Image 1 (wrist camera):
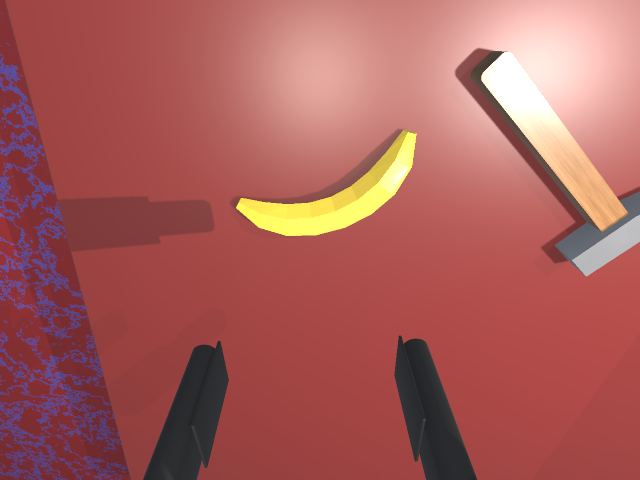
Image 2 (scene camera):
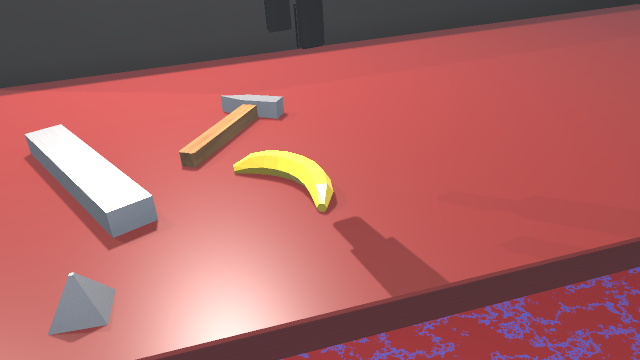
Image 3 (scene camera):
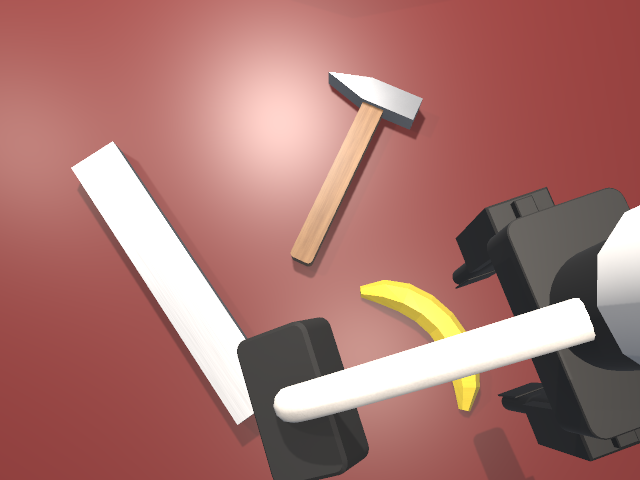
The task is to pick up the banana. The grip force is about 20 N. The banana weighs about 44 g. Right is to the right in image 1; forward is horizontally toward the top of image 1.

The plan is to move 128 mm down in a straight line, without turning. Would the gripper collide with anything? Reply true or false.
true
